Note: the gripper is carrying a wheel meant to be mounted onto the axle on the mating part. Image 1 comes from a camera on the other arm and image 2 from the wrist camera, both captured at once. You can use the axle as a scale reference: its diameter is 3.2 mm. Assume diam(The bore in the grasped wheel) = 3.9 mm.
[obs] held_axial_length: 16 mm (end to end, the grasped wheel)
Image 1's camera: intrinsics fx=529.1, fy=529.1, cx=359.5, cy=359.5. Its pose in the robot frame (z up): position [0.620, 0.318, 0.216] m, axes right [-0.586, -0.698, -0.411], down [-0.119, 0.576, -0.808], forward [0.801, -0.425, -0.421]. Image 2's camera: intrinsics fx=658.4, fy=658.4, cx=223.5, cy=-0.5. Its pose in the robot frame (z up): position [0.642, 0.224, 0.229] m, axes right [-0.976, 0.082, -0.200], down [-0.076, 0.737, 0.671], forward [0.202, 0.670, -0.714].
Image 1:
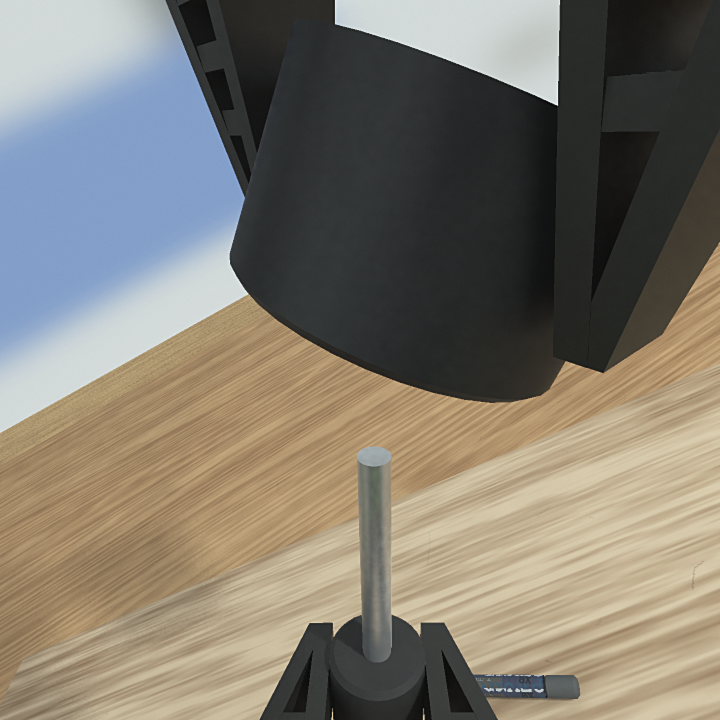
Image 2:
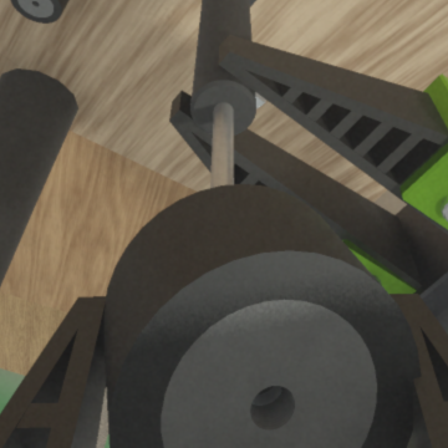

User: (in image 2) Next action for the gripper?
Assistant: Swing the wheel's tail end 12° to the left and 18° away from the viewer, pivoting on its leading end. Shift the wheel 1 mm to the left and 1 mm away from the viewer. Then guide it straight on.
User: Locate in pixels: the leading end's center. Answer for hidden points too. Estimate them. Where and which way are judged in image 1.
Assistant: (391, 314)
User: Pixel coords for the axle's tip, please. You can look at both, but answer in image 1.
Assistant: (374, 456)
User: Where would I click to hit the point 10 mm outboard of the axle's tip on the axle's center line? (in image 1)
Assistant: (372, 357)
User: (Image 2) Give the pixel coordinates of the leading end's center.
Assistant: (230, 303)
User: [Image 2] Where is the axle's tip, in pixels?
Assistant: (221, 221)
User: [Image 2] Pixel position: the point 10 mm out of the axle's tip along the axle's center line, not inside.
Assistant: (220, 282)
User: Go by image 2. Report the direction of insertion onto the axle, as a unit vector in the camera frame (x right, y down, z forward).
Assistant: [0.01, -0.39, 0.92]
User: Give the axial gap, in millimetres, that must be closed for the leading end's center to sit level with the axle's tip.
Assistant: 14 mm
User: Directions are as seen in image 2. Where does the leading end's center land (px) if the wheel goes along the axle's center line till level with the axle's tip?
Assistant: (230, 214)
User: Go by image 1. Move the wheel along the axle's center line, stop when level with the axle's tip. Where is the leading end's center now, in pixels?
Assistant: (391, 457)
